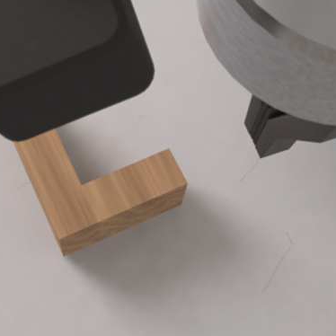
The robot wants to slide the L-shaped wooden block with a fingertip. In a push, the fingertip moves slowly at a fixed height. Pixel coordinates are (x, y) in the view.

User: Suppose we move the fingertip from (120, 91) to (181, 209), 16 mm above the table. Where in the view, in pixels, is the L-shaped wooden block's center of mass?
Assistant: (76, 175)

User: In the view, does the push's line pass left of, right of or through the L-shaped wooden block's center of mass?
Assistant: Right of it

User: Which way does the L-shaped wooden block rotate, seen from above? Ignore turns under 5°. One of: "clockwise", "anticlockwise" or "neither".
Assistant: clockwise
